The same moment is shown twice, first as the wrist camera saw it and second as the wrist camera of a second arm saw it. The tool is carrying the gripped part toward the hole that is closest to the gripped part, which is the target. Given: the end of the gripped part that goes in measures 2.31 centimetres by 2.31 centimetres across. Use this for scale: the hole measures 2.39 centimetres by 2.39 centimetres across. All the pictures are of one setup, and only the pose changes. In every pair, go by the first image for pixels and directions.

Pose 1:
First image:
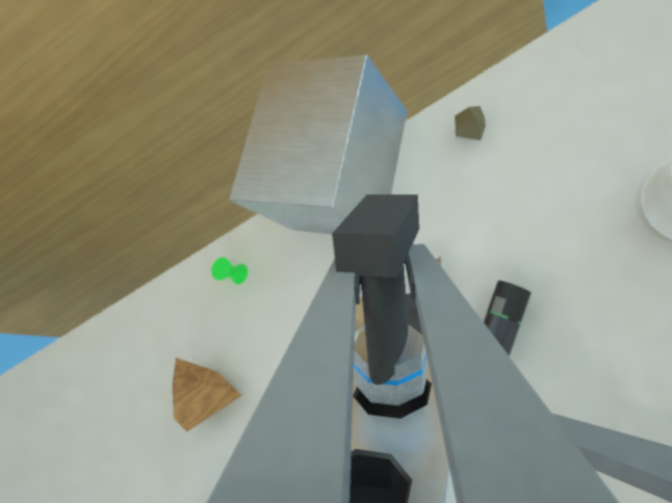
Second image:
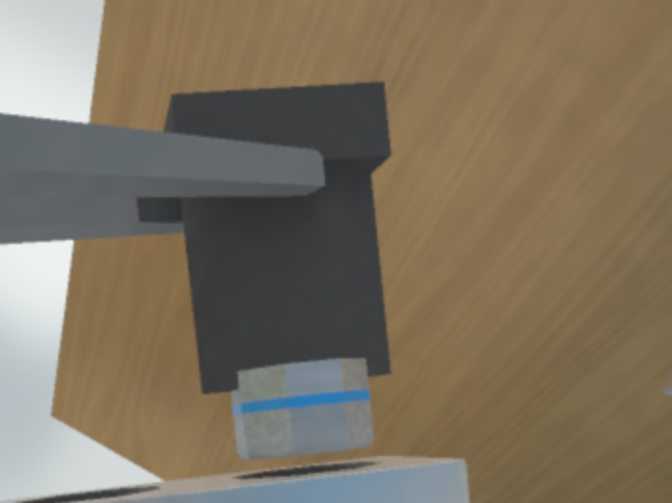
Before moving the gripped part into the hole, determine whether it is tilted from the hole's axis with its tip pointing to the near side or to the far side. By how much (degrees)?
0°
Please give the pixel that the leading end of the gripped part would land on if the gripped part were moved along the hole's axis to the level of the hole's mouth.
[392, 389]

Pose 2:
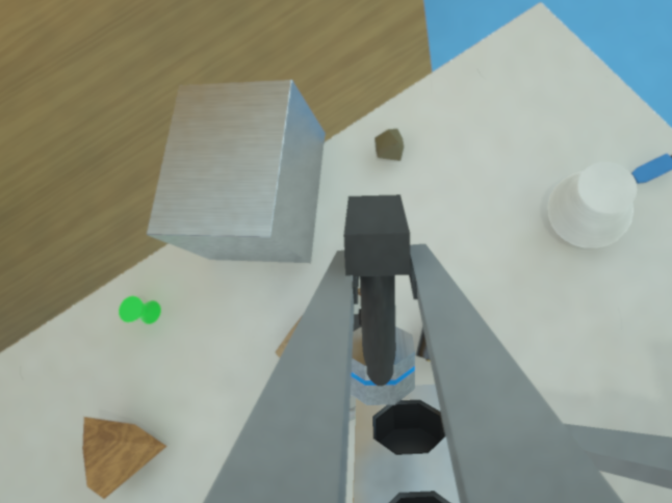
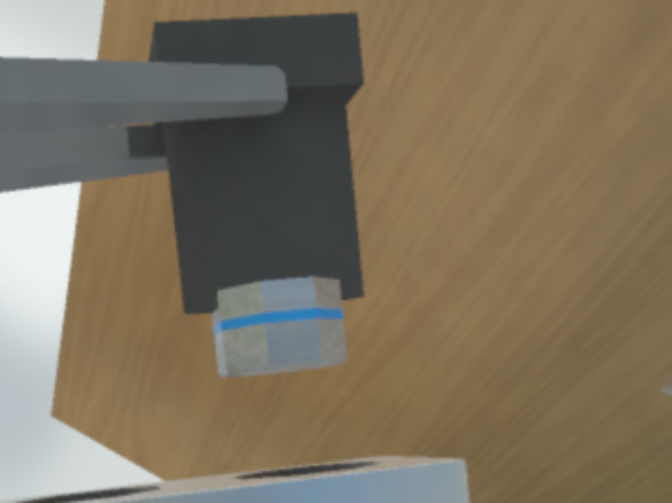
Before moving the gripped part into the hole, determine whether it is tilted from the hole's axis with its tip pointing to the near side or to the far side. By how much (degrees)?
0°
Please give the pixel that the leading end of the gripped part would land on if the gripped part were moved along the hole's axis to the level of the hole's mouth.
[382, 427]
